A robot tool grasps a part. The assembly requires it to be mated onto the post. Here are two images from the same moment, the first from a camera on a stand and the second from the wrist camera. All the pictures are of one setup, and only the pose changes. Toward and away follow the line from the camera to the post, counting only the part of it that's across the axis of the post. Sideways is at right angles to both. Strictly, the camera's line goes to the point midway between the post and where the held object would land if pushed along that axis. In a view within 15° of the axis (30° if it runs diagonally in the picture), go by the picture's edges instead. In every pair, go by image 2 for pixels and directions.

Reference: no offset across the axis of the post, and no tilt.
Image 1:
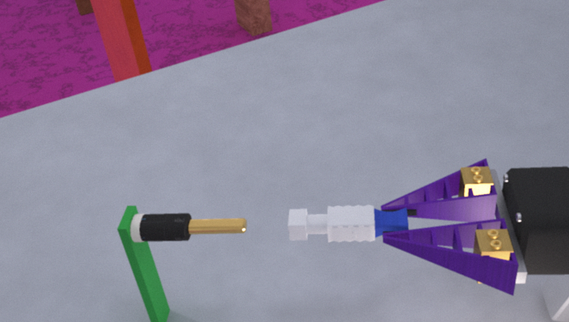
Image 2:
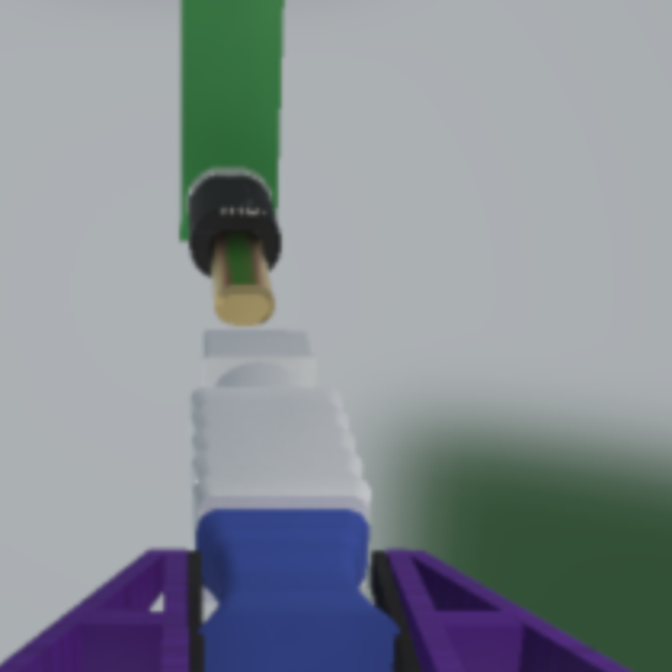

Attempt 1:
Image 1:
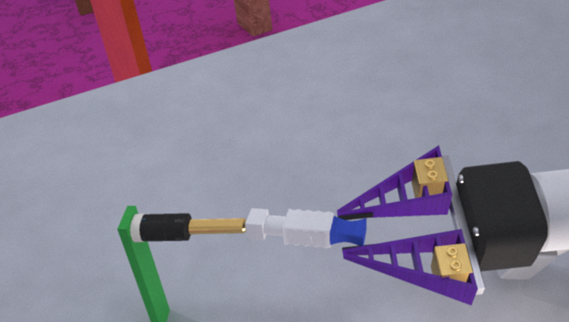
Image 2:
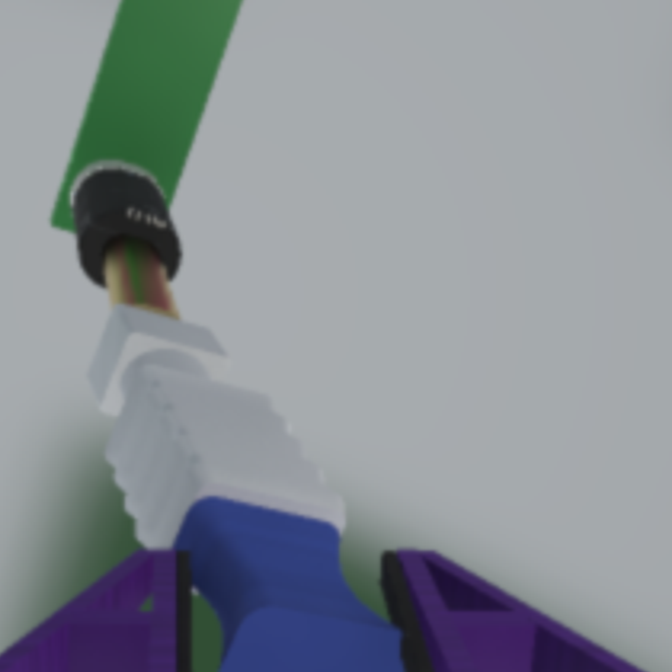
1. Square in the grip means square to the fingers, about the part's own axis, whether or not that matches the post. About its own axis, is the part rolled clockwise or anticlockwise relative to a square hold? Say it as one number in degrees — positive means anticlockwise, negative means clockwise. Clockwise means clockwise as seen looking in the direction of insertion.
-22

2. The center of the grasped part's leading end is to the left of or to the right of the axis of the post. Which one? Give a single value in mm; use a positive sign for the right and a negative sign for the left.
-0.8

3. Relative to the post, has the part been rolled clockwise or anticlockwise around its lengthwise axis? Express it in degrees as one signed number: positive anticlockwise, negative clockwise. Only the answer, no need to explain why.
-2

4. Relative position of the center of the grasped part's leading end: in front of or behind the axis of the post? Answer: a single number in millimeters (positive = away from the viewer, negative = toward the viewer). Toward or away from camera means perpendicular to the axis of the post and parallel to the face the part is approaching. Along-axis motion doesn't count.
2.0
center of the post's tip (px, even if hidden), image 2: (150, 332)
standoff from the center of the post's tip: 2.6 mm

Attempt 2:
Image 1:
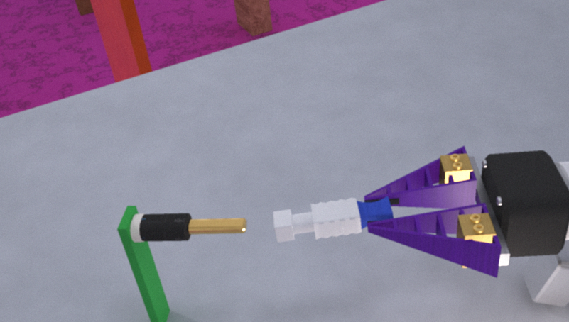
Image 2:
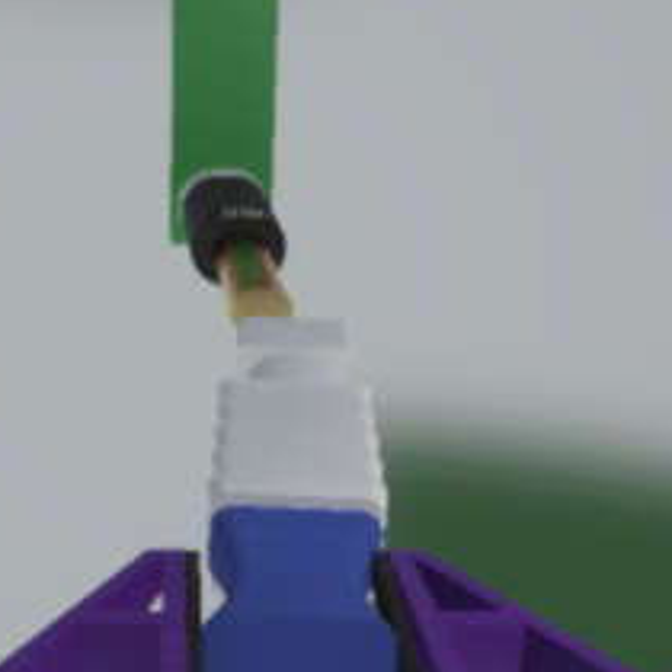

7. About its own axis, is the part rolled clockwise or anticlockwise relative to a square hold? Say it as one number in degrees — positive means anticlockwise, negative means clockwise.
0

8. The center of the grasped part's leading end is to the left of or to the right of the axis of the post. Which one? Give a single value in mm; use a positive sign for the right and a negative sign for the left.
1.8

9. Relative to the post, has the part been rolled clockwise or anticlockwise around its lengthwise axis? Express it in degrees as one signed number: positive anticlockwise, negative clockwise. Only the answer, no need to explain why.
0

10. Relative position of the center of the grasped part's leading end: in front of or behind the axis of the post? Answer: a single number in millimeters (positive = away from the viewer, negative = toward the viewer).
0.9
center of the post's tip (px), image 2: (262, 313)
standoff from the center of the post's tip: 18.3 mm

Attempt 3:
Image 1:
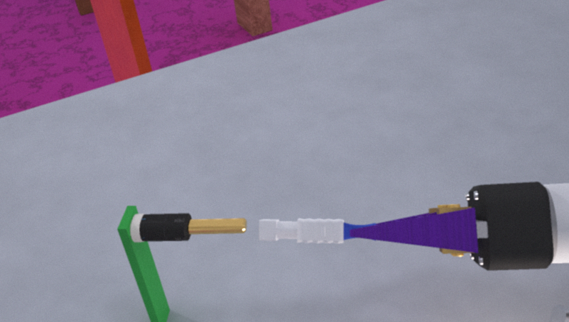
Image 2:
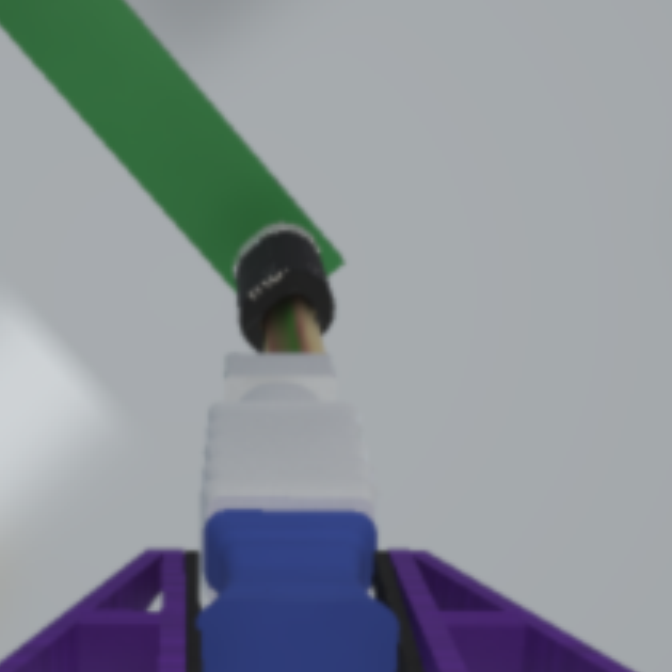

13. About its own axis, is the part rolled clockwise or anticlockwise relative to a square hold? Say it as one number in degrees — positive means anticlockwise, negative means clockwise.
1

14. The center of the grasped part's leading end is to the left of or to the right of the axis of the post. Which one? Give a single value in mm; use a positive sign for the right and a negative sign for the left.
-3.6

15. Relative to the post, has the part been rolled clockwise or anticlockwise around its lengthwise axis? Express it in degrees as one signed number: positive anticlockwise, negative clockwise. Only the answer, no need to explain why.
-40

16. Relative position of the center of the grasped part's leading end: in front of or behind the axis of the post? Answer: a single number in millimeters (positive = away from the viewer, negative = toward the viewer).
-3.5
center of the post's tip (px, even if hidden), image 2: (301, 389)
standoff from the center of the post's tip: 8.4 mm
